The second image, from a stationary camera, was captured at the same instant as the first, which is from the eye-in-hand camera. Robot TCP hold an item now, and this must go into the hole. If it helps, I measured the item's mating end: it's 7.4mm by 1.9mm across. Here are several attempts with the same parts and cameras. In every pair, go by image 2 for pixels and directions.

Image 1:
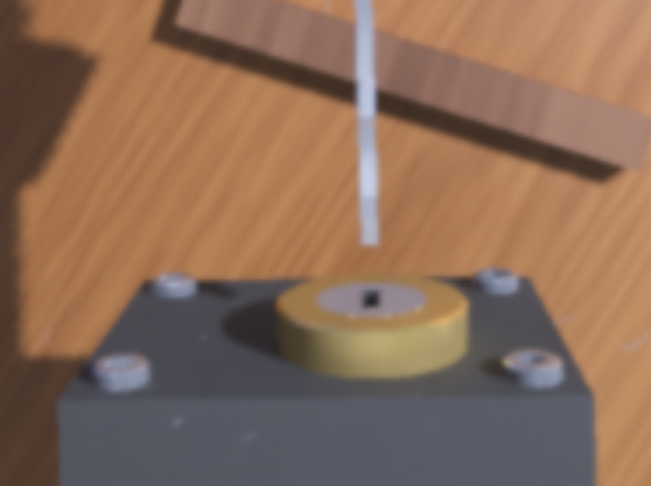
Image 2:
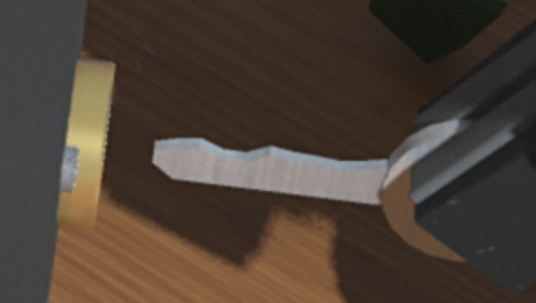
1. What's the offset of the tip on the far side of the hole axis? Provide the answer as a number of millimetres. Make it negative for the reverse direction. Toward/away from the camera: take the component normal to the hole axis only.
0.0

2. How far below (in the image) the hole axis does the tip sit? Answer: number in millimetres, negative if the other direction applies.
0.0

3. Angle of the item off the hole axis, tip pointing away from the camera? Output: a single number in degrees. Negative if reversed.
0

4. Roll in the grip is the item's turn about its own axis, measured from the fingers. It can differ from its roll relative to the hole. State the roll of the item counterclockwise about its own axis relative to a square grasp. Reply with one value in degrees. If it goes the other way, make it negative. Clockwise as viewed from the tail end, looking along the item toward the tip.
0

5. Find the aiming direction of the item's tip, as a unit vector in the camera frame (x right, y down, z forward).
[-0.99, -0.13, 0.05]

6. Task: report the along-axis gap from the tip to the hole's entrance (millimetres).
6.8

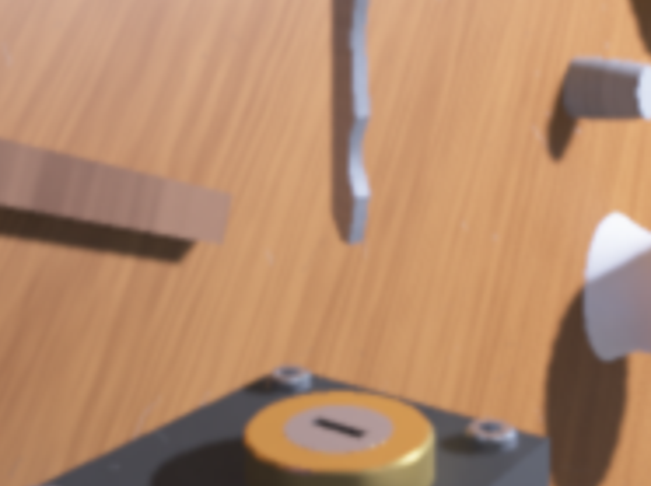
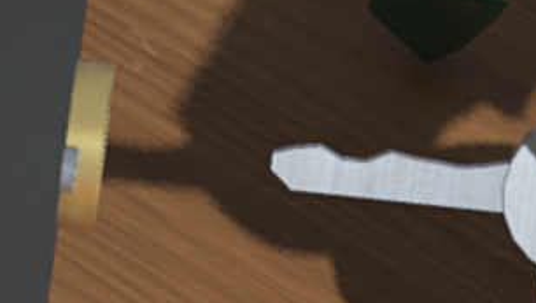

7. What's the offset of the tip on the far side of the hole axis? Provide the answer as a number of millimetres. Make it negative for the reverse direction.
-1.8

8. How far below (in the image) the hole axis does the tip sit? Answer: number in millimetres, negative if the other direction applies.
-1.0

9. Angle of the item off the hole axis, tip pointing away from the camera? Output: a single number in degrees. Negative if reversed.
1

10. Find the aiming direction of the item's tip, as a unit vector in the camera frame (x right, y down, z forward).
[-0.99, -0.11, 0.07]

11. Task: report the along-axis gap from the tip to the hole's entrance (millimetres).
22.9

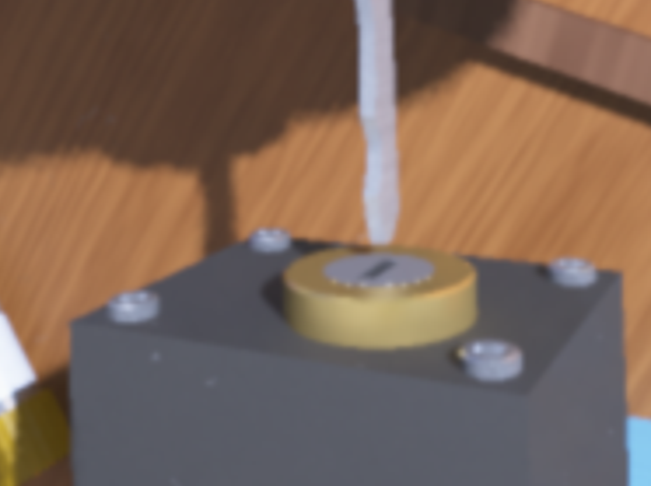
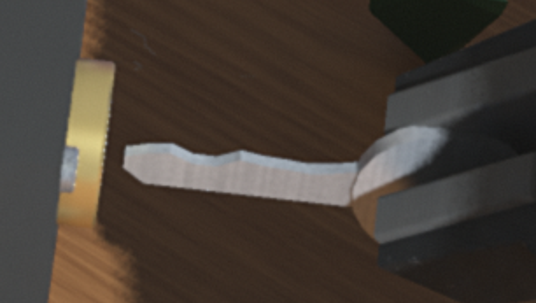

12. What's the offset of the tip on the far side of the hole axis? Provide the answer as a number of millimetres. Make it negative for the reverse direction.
1.8

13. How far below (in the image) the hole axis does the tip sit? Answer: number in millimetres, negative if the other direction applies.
1.2

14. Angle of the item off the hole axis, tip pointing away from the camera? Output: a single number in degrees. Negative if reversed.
1

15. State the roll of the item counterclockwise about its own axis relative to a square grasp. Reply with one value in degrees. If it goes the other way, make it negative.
-23

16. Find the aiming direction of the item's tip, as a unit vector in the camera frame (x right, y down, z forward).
[-0.99, -0.11, 0.06]

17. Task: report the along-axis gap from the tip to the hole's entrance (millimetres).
2.9

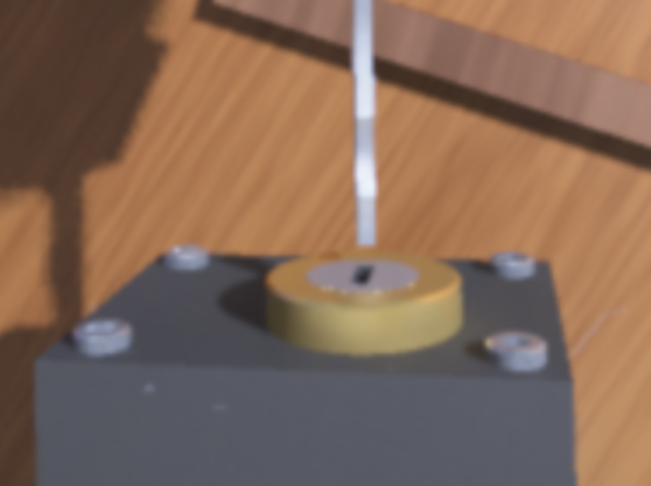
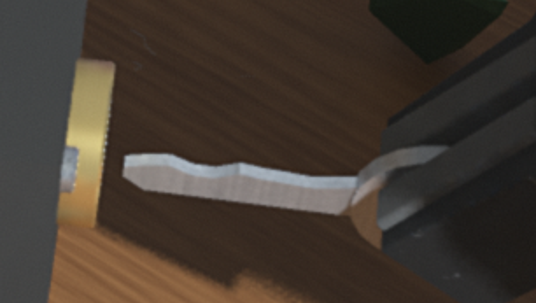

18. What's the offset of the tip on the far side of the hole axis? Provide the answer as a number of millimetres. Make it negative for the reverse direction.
2.2

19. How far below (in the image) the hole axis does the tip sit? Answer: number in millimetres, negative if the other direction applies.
2.4

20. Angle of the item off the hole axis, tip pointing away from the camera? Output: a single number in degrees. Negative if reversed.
0

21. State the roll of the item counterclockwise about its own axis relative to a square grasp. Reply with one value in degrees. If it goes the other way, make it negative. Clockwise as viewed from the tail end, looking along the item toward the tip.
4

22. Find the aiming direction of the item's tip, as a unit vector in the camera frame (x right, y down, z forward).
[-0.99, -0.13, 0.06]

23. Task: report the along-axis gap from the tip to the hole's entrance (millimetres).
3.0

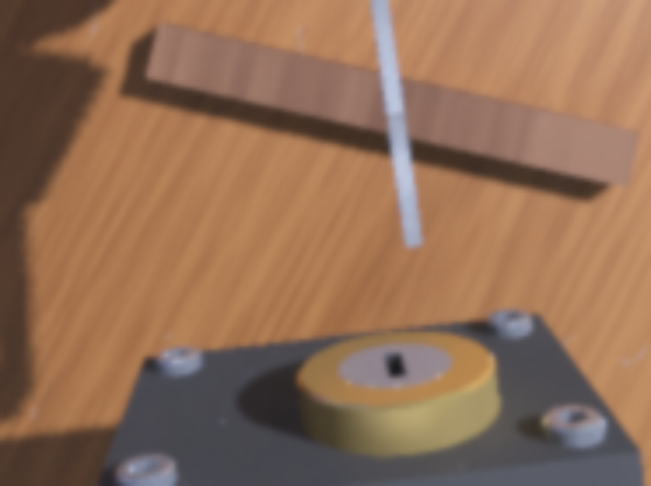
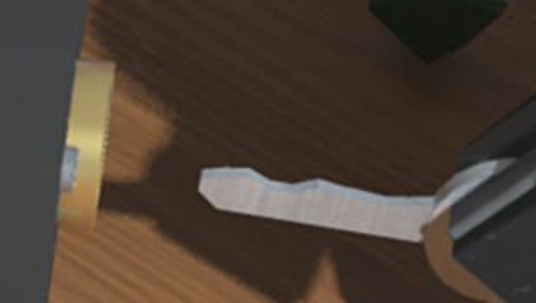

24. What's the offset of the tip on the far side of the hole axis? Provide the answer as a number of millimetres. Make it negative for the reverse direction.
-2.2

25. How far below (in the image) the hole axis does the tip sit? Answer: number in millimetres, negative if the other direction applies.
3.1

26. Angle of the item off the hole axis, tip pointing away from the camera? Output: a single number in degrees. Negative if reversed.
-5

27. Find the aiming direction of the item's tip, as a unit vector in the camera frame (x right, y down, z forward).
[-0.99, -0.16, -0.03]

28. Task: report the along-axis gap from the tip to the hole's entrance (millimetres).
13.5

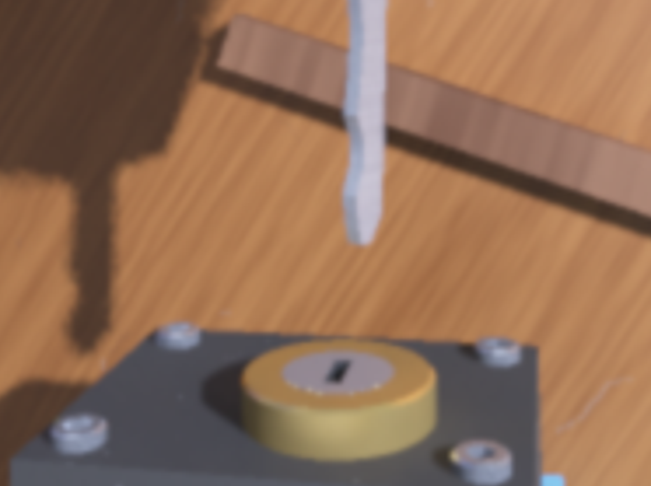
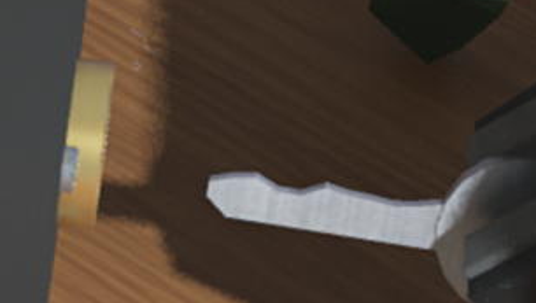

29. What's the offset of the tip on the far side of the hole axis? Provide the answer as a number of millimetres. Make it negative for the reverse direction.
0.0

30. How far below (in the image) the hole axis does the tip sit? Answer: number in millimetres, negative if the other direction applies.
3.7

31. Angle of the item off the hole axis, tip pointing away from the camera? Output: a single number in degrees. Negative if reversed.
2

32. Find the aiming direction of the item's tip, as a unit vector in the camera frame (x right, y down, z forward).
[-0.98, -0.16, 0.09]

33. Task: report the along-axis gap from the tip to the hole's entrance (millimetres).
14.8
